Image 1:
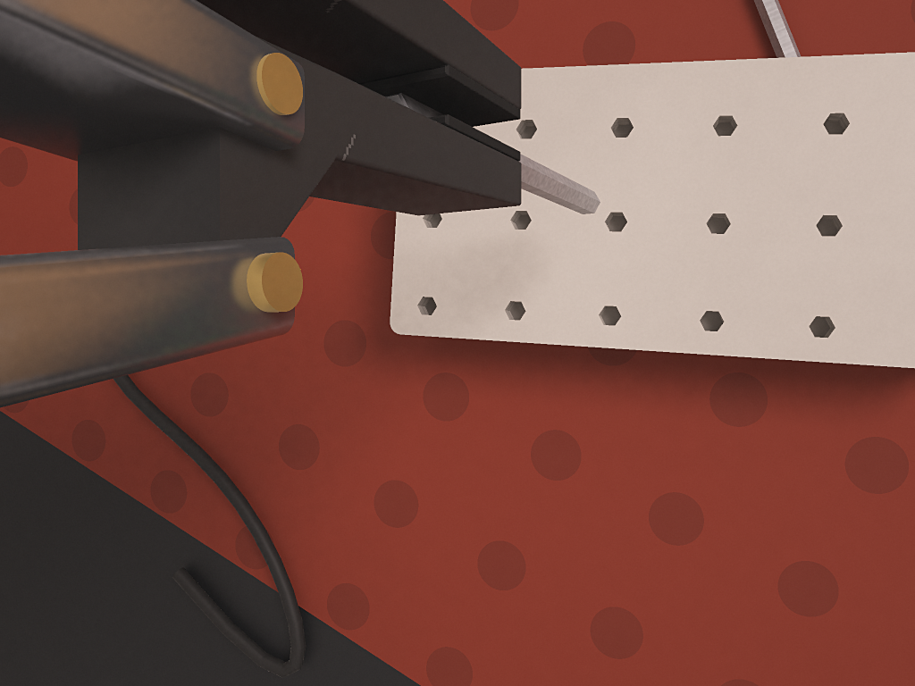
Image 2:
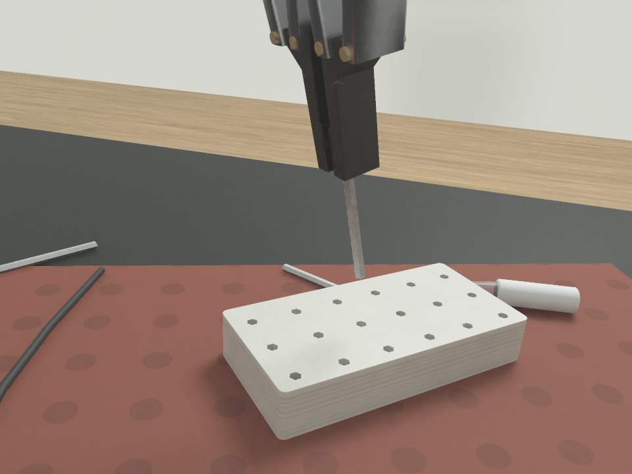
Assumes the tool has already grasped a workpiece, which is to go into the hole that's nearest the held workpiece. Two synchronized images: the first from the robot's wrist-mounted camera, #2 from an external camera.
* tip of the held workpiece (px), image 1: (589, 203)
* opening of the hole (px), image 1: (616, 221)
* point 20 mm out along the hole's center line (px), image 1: (607, 207)
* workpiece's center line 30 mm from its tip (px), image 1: (528, 175)
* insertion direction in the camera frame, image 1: [0.29, 0.00, 0.96]
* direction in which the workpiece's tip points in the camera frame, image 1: [0.50, 0.00, 0.87]
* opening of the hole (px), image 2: (361, 323)
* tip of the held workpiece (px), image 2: (360, 276)
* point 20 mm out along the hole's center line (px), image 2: (364, 286)
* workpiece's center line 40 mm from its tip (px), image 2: (350, 196)
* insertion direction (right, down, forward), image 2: [-0.05, 0.91, 0.40]
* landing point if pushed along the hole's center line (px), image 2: (355, 325)
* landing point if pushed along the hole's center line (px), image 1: (602, 222)
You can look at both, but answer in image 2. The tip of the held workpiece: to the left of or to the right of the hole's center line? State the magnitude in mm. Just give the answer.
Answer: left, 2.5 mm
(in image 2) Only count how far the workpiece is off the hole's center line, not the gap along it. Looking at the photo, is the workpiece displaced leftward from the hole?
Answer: Yes
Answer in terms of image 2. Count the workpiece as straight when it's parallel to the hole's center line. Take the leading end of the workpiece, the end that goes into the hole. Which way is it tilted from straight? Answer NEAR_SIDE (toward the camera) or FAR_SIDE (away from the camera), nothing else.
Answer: FAR_SIDE
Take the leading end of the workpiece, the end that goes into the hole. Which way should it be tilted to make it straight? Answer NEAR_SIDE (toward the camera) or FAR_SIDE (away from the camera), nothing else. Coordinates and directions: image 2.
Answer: NEAR_SIDE
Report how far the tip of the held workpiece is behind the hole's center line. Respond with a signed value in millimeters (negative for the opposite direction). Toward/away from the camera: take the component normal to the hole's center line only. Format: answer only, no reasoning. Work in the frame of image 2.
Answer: -2.0
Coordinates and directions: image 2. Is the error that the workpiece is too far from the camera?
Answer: No
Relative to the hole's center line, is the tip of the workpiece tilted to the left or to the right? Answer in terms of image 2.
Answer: right
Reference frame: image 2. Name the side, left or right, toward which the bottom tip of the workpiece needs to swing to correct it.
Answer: left
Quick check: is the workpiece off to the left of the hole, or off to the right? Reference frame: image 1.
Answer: It's off to the left.
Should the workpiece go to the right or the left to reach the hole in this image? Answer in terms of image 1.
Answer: The right
